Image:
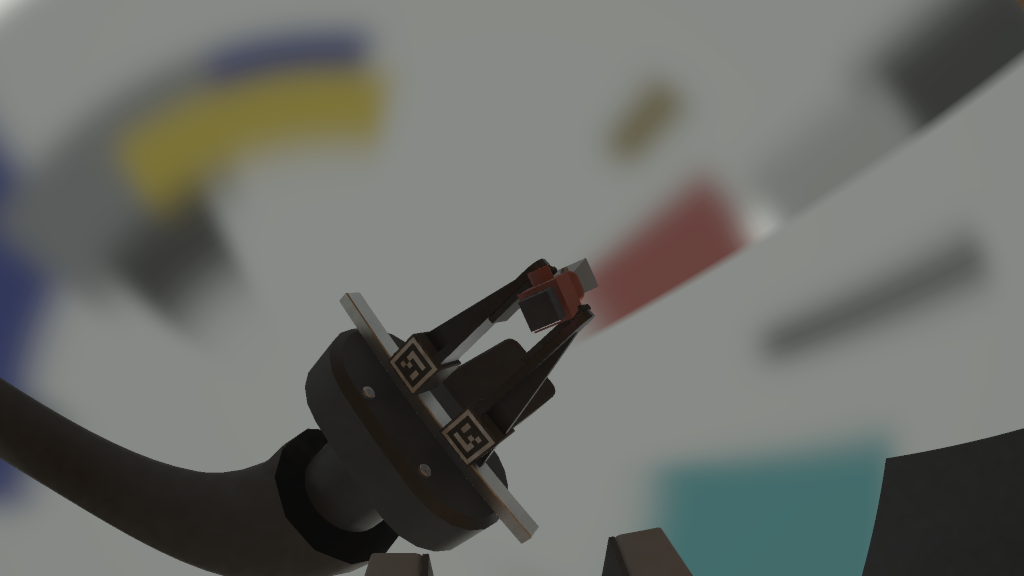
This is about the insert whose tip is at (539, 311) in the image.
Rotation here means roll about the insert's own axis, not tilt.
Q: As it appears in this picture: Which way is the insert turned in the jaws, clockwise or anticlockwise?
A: Clockwise
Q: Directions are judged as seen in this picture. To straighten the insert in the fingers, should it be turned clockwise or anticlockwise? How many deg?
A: Anticlockwise, 19.6 degrees
